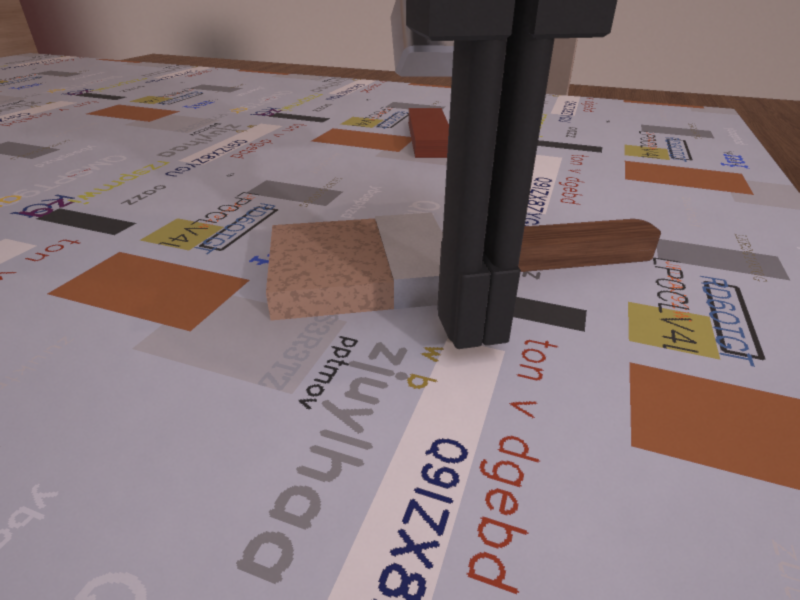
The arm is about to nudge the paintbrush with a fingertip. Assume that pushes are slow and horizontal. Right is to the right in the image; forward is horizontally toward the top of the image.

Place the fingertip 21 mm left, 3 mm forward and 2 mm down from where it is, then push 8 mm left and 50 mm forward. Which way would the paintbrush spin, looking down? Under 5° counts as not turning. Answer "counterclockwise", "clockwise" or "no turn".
clockwise
